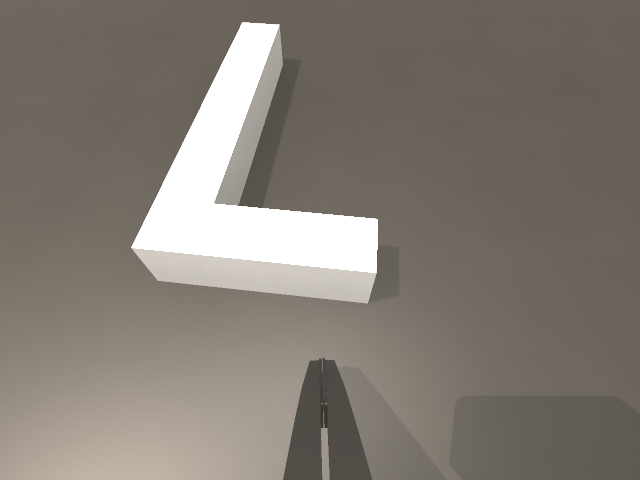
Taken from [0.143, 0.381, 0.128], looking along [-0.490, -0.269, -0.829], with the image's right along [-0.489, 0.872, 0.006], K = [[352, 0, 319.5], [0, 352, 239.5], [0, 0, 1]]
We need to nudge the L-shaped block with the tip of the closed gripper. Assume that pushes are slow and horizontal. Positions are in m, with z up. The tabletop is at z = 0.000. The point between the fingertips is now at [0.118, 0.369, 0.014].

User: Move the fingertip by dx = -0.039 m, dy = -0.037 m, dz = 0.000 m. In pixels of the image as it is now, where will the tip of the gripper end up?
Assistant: [288, 231]

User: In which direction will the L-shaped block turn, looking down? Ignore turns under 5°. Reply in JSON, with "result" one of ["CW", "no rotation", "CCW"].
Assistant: {"result": "no rotation"}

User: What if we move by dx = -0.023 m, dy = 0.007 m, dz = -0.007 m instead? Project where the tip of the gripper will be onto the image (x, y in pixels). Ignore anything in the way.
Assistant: [371, 325]

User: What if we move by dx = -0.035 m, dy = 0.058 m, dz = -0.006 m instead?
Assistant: [526, 367]
